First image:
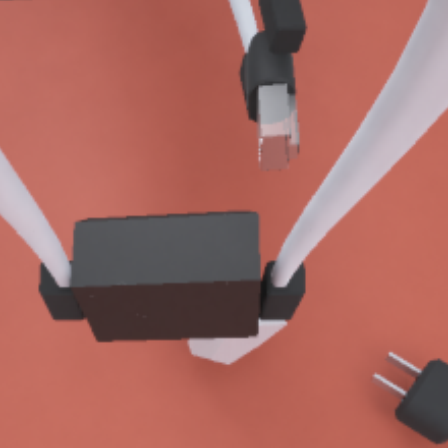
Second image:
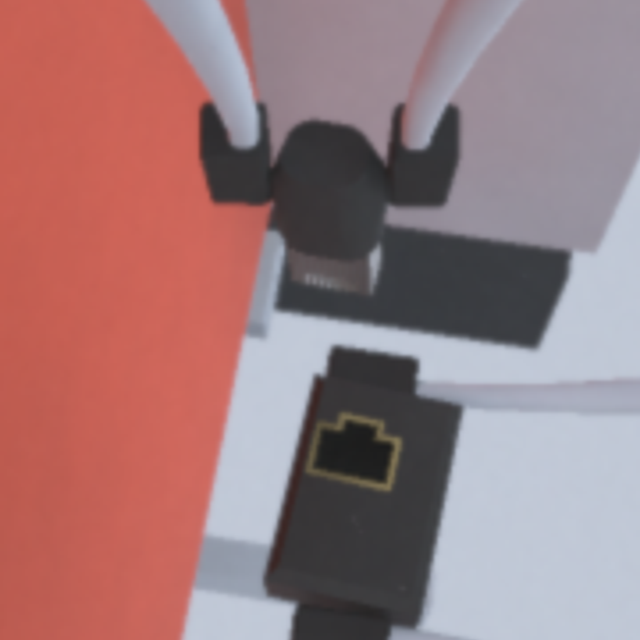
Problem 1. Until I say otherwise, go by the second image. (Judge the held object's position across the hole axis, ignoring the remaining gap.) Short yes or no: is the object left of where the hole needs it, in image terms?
Yes

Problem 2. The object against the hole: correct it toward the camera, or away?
toward the camera

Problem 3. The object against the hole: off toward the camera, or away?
away

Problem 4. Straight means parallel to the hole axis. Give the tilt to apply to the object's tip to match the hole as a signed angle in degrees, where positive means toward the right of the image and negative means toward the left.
-3°
